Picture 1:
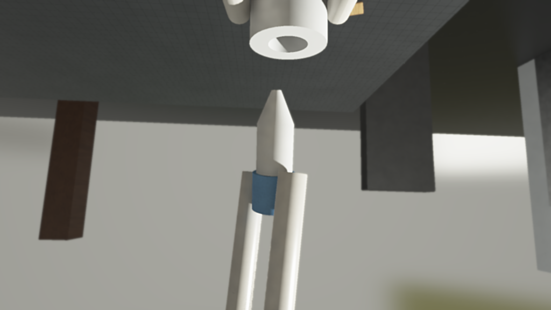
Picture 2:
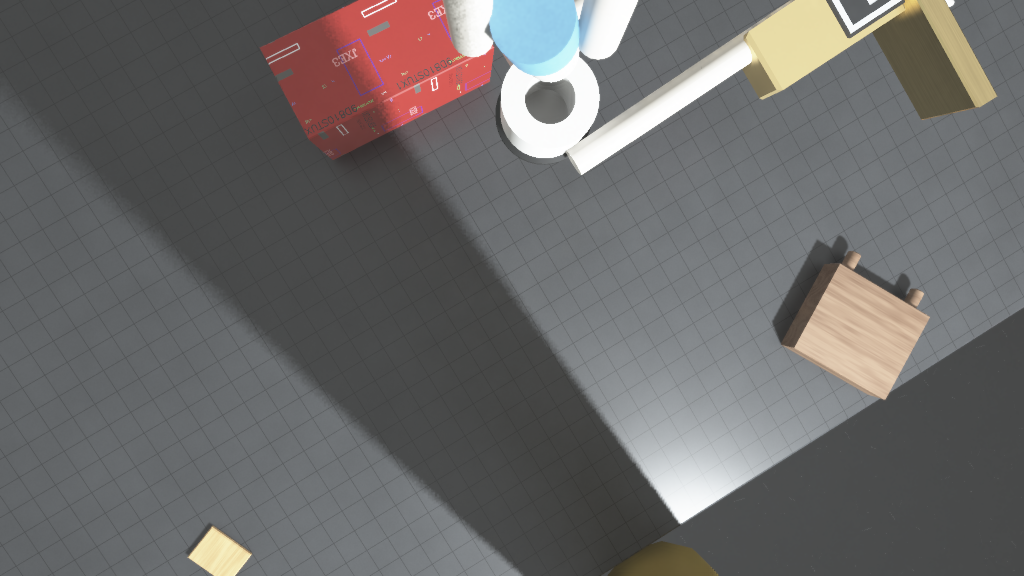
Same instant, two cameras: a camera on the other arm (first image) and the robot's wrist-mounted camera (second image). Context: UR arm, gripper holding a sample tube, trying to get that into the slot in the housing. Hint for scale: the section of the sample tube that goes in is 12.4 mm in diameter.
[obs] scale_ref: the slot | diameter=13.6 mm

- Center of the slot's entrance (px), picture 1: (288, 44)
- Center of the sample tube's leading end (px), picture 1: (276, 90)
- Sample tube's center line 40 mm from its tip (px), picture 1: (273, 206)
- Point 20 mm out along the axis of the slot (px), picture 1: (287, 102)
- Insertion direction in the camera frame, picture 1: [0.01, -1.00, 0.08]
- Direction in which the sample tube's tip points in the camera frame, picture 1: [0.03, -0.99, -0.15]
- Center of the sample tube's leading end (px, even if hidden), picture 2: (555, 61)
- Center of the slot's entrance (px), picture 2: (550, 98)
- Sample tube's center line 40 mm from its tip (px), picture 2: (532, 19)
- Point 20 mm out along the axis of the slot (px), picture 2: (558, 77)
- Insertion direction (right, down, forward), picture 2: [-0.03, -0.08, 1.00]
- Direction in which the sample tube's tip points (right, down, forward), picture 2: [0.17, -0.19, 0.97]
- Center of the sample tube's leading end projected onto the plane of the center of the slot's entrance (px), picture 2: (549, 80)
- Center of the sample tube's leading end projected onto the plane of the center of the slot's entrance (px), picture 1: (276, 41)

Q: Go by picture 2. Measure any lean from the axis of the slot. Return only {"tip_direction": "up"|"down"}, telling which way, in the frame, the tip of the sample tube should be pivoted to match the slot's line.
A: {"tip_direction": "down"}

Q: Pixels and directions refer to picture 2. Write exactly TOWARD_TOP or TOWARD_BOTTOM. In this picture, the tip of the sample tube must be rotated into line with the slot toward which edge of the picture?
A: TOWARD_BOTTOM

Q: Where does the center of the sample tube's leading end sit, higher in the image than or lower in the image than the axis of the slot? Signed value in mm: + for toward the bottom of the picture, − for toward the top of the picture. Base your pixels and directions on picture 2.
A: -5

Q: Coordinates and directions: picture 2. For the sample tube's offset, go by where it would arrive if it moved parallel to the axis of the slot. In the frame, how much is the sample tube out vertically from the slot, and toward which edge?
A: 5 mm, toward the top edge

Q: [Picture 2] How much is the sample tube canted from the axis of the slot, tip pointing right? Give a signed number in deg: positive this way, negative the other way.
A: 11

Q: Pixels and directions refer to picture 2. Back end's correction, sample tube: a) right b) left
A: a
